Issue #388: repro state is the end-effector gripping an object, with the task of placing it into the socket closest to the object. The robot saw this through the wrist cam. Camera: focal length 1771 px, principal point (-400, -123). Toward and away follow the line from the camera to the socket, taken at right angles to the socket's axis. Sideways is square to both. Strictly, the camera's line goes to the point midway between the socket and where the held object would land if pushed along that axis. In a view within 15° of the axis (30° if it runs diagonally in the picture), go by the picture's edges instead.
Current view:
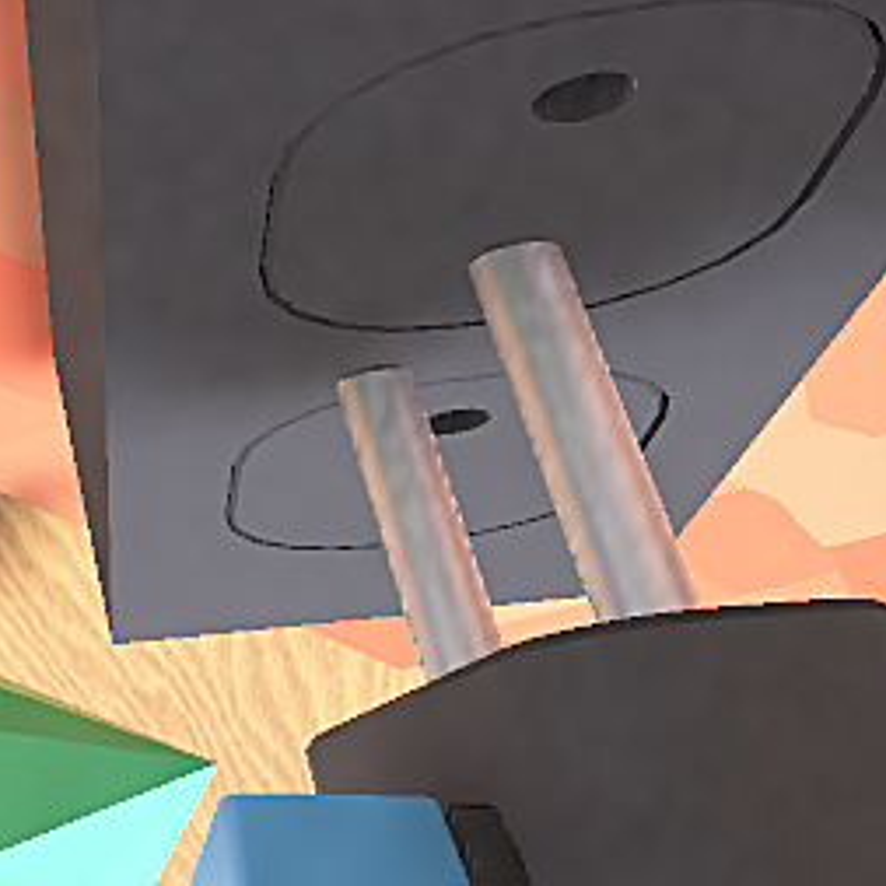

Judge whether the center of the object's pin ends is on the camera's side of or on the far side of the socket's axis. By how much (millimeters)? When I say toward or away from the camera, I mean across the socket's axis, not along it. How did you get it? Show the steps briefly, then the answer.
Leading end at (435, 316), socket at (547, 188)
Gap along the axis ≈ 3.2 mm
Pushed straight in, it lands at (416, 263)
Its miss has a component of 41.7 px away from the camera
Scale that way ≈ 7.57 px/mm
Offset = 41.7 / 7.57 = 5.5 mm
=> Far side, 5.5 mm
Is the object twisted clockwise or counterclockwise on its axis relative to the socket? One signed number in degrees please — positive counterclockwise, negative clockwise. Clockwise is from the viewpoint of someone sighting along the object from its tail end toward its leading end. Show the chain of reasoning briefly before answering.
Across its leading end, its midline runs from (398, 319) to (472, 314)
Matched to the socket, that would run from (396, 322) to (475, 311)
So it's rolled about 14° clockwise
=> -14
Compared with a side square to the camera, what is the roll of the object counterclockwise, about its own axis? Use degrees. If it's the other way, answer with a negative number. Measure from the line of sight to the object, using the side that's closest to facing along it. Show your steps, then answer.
Across its leading end, its midline runs from (398, 319) to (472, 314)
Square to the camera, that would run from (395, 325) to (475, 308)
So it's rolled about 28° clockwise
=> -28
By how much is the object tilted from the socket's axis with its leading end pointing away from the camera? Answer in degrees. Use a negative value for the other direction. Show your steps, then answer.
If it were straight, the object would be seen about 69° from end-on
It's seen about 74° from end-on
Its tail end leans 74 - 69 = 5° away from the camera, so its leading end points towards the camera
=> -5
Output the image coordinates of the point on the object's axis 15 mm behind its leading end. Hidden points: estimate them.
(535, 605)
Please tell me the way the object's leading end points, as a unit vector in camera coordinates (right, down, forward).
[-0.07, -0.83, 0.56]
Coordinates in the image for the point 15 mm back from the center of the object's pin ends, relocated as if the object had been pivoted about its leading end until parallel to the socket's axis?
(535, 600)
